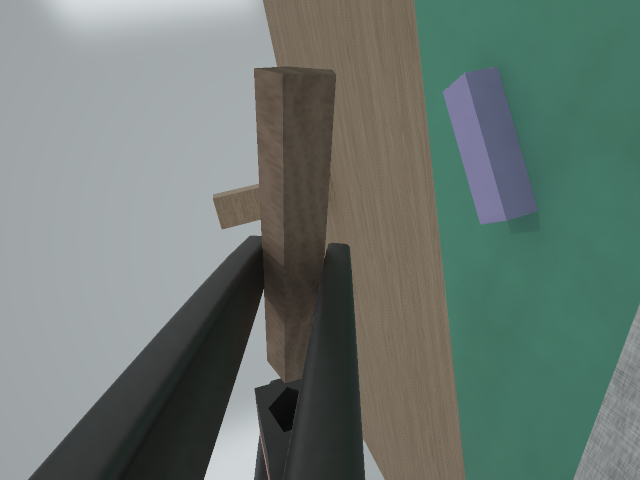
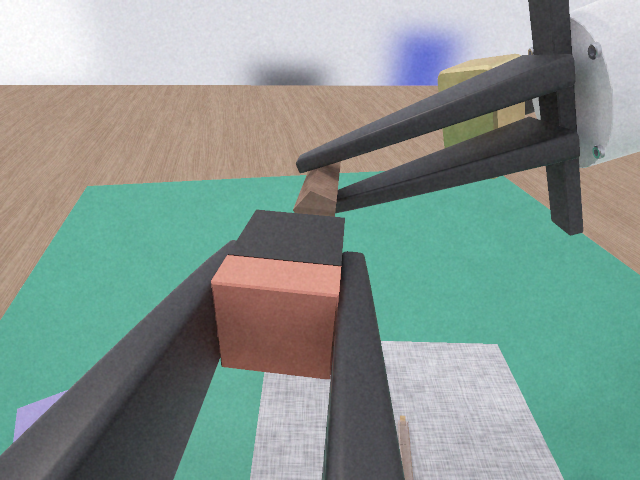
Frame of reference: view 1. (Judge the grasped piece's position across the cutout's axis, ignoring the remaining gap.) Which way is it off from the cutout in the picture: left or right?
Right

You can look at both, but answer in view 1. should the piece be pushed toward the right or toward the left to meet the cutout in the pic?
toward the left

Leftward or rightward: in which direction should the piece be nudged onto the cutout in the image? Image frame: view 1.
Leftward

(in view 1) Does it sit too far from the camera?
No.

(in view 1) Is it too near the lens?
Yes
